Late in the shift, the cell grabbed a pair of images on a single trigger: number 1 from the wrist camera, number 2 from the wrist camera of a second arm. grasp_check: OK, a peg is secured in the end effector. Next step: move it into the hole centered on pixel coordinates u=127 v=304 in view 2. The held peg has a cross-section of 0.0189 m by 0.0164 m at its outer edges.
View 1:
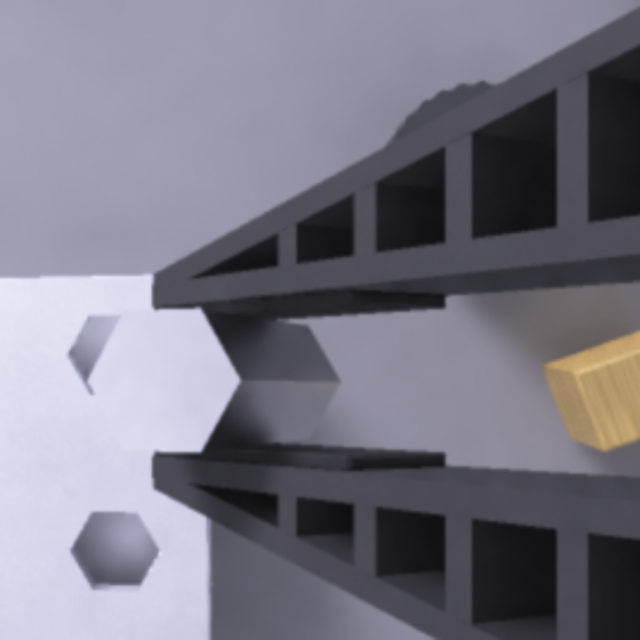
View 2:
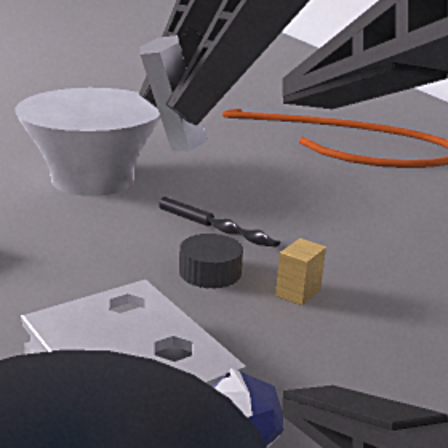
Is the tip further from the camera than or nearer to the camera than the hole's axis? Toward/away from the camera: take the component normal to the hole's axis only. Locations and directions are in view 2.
Further

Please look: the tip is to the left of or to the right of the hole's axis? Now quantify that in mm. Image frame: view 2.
Right, 28 mm

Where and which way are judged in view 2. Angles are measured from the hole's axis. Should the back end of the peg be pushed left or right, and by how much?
Right, 17°

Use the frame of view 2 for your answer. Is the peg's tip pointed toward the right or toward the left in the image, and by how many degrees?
Toward the right, 17°

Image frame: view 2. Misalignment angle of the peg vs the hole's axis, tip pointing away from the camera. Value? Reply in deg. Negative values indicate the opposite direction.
6

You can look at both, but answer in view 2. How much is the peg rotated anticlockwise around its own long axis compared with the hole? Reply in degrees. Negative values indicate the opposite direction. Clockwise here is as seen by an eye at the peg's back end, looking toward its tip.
0

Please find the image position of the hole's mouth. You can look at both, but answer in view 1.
(112, 354)

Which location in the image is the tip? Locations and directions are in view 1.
(276, 382)

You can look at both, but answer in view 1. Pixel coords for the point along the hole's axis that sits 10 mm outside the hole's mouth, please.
(107, 356)

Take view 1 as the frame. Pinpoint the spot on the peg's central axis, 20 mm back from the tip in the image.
(232, 381)

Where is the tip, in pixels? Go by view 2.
(188, 141)

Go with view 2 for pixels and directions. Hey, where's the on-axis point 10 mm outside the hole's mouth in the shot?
(126, 286)

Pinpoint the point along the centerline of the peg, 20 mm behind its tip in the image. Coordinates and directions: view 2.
(176, 100)

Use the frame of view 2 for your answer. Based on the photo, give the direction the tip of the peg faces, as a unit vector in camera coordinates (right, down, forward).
[0.27, 0.79, 0.55]

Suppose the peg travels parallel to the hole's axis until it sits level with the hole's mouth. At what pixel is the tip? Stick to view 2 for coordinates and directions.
(184, 288)

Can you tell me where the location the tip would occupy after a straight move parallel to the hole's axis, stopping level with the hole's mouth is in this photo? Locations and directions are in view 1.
(266, 359)

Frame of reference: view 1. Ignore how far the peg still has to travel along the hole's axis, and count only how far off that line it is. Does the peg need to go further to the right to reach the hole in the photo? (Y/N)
N

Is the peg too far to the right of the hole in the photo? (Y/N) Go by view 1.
Y
